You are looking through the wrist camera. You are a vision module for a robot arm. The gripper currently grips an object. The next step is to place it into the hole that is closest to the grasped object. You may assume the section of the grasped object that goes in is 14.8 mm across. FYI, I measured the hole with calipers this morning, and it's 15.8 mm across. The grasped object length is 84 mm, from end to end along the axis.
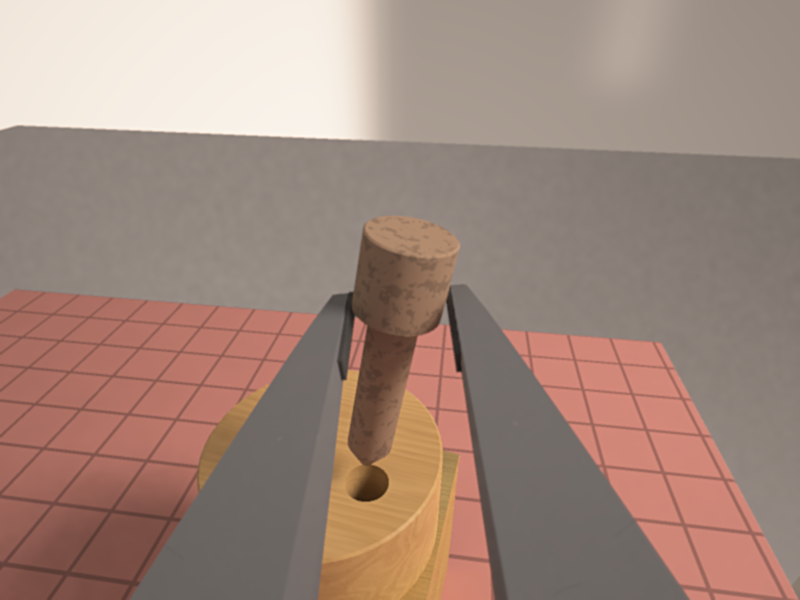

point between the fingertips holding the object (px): [400, 296]
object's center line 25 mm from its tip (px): [377, 406]

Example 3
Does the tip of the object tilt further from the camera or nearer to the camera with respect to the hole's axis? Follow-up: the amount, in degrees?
0.9 degrees nearer

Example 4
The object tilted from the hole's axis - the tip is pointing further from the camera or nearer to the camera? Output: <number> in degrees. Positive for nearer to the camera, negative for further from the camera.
+0.9
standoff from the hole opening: 11.2 mm
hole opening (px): [366, 482]
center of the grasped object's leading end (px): [365, 461]
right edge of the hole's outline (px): [389, 480]
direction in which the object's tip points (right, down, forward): [-0.17, 0.85, 0.49]
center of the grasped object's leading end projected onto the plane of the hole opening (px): [366, 483]
